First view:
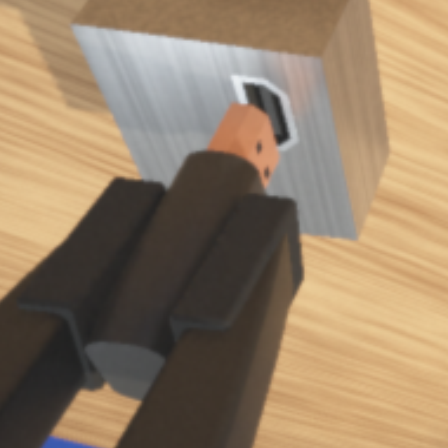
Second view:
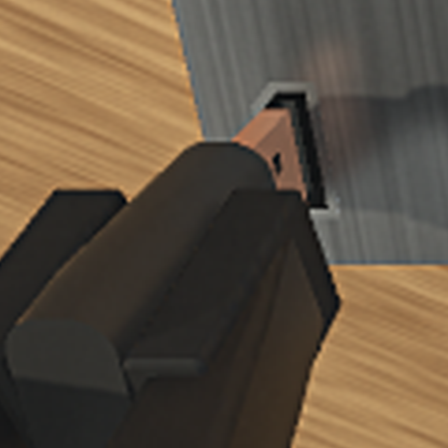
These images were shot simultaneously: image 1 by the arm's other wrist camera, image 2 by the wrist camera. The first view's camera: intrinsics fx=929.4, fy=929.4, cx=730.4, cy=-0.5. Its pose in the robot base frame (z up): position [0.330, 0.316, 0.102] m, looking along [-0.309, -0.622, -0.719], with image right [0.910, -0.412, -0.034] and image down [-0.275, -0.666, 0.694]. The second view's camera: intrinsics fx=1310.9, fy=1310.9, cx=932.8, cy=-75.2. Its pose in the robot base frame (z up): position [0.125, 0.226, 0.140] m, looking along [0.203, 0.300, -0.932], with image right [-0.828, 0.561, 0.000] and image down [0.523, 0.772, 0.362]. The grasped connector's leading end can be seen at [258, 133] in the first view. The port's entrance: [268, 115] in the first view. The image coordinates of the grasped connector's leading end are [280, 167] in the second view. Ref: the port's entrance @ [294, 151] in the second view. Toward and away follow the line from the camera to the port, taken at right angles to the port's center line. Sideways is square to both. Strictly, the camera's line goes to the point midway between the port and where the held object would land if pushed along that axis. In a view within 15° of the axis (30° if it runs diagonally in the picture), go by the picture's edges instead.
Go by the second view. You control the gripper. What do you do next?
It's lined up and straight, so guide it straight in.

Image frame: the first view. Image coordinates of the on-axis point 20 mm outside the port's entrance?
[207, 236]

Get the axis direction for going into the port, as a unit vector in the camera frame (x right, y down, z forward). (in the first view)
[0.03, -0.69, 0.72]

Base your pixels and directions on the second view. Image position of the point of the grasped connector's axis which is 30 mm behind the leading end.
[112, 360]

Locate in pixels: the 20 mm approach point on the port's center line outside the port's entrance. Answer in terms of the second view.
[195, 264]

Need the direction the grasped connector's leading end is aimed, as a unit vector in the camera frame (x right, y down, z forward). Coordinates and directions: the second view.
[0.00, -0.36, 0.93]

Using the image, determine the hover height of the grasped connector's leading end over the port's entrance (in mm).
3.4 mm

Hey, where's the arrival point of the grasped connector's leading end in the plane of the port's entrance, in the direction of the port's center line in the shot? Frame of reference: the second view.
[294, 151]

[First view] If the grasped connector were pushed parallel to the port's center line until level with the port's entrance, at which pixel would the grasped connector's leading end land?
[267, 115]
